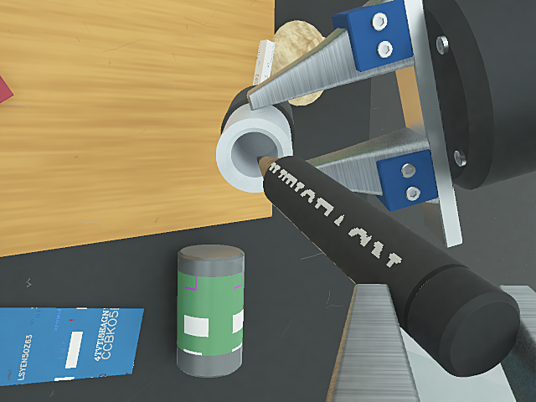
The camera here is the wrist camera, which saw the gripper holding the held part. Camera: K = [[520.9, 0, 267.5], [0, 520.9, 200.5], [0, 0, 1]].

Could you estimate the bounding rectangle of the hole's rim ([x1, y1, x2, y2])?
[230, 133, 277, 178]
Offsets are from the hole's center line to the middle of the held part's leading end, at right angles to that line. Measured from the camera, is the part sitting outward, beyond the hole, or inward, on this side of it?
Inward
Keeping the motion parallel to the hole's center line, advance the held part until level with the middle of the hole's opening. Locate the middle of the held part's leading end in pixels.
[259, 152]
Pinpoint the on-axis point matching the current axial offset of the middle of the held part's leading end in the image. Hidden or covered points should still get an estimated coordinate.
[253, 162]
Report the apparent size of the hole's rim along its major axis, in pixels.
48 px
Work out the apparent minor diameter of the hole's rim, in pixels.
46 px
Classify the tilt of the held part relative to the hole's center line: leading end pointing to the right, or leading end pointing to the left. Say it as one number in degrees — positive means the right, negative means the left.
-21
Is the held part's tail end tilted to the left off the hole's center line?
no
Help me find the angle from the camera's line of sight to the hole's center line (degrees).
16 degrees
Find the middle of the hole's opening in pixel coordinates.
[254, 156]
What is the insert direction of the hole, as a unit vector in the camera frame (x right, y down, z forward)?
[0.02, -0.35, 0.94]
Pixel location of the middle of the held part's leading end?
[258, 158]
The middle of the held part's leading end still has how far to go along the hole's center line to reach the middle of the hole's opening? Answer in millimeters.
6.8 mm
